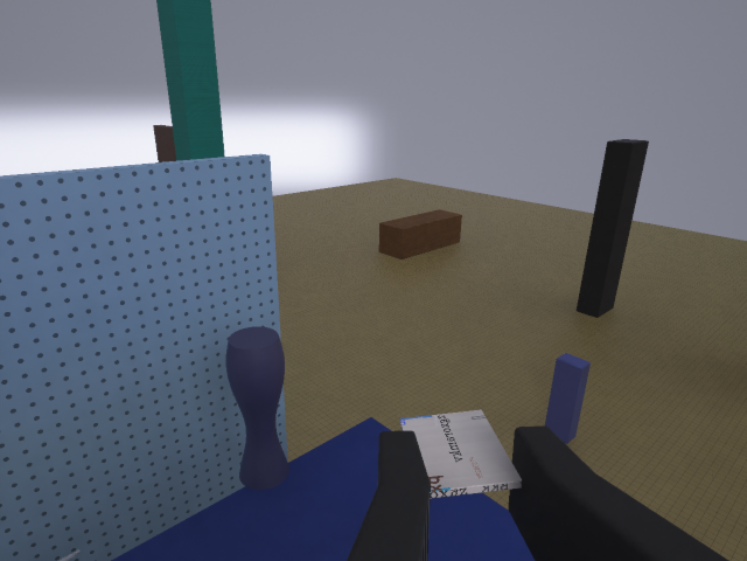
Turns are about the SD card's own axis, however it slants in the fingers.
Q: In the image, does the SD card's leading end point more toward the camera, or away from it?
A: away

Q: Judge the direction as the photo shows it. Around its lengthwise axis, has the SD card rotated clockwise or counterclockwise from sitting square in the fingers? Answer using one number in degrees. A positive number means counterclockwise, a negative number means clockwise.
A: 5.1
